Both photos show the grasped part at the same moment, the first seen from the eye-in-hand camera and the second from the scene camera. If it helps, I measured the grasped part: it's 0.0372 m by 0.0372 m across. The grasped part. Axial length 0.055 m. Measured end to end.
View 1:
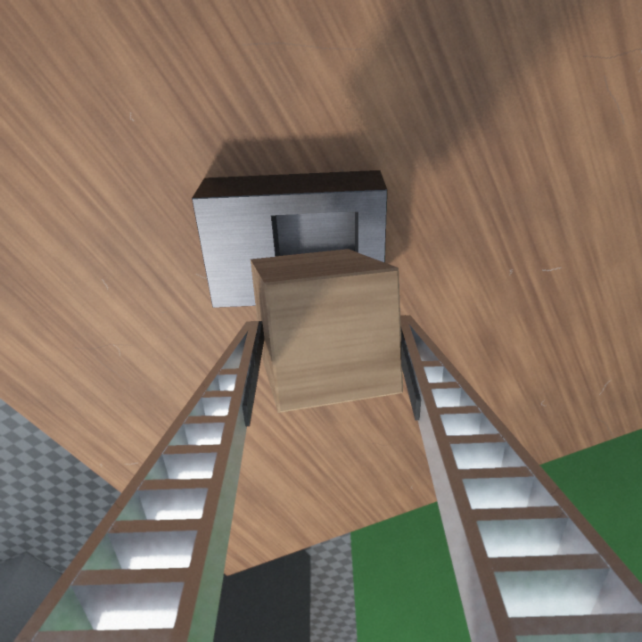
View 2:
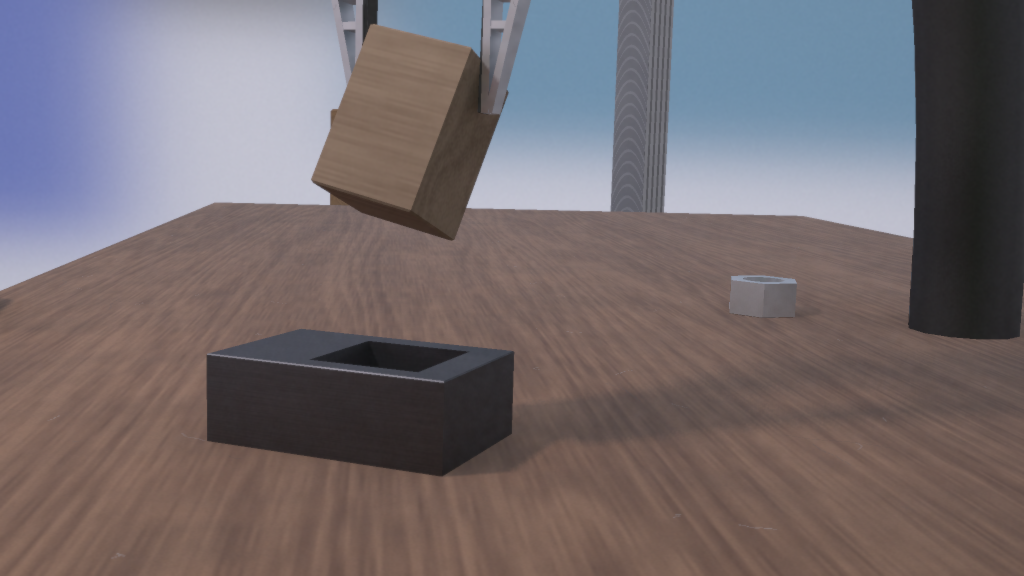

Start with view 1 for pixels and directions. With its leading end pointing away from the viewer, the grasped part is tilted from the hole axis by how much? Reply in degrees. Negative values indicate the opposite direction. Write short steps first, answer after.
Leading end at (304, 302)
50 mm back along its center line: (333, 336)
If it were straight, that would be at (300, 388)
The difference has a component of 44.6 px toward the viewer
At about 2.68 px/mm, that's 44.6 / 2.68 = 16.6 mm
Its back end leans asin(16.6 / 50) = 19° that way, so its leading end points away from the viewer
Answer: 19
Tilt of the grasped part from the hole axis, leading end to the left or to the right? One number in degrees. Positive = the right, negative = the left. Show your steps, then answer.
Leading end at (304, 302)
50 mm back along its center line: (333, 336)
If it were straight, that would be at (300, 388)
The difference has a component of 31.8 px to the right
At about 3.41 px/mm, that's 31.8 / 3.41 = 9.3 mm
Its back end leans asin(9.3 / 50) = 11° that way, so its leading end points to the left
Answer: -11
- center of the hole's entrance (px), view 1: (316, 253)
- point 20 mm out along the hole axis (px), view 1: (316, 273)
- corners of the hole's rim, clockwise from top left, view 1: (270, 215), (358, 211), (358, 288), (278, 291)
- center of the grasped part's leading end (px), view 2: (383, 212)
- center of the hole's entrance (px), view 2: (391, 355)
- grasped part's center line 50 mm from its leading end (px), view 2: (436, 72)
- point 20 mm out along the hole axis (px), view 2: (392, 295)
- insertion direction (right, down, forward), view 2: [-0.03, 0.99, 0.13]
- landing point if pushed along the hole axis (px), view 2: (381, 353)
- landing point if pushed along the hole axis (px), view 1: (306, 249)
